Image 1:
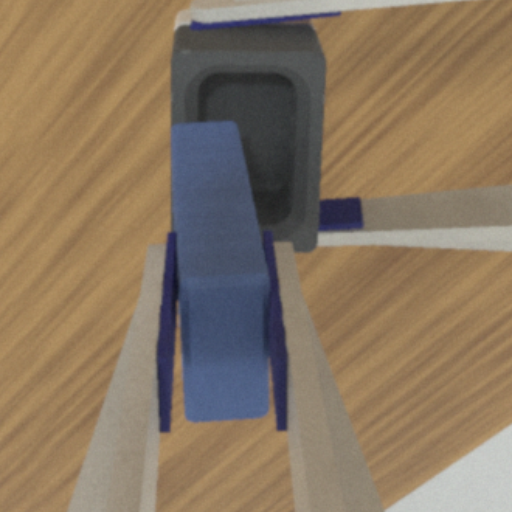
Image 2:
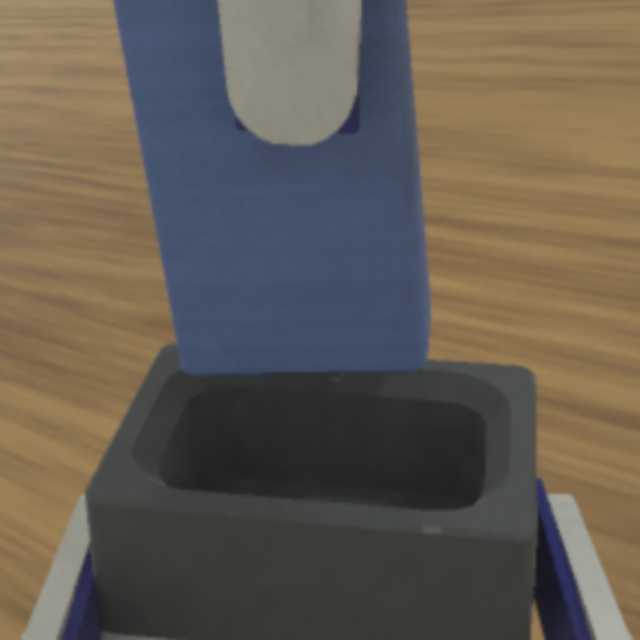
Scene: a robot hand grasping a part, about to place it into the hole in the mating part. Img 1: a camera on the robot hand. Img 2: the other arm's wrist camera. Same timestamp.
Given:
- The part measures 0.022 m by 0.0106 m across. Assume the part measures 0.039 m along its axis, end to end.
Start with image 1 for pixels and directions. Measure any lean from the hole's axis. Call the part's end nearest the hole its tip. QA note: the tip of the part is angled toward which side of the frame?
Left
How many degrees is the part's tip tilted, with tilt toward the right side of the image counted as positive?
-4°
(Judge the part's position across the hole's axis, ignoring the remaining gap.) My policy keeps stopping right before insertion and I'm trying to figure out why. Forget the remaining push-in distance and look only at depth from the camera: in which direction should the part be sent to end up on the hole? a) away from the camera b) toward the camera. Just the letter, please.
b
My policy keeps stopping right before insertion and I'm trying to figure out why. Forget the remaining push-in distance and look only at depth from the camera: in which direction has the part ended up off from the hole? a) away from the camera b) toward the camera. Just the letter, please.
a
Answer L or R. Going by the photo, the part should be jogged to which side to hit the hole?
R
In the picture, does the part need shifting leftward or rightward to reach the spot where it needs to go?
It needs shifting rightward.
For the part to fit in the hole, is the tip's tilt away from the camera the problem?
No
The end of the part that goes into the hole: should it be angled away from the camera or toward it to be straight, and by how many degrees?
Away from the camera, 5°
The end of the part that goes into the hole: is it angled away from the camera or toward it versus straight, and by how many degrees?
Toward the camera, 5°
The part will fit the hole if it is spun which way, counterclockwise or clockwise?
clockwise
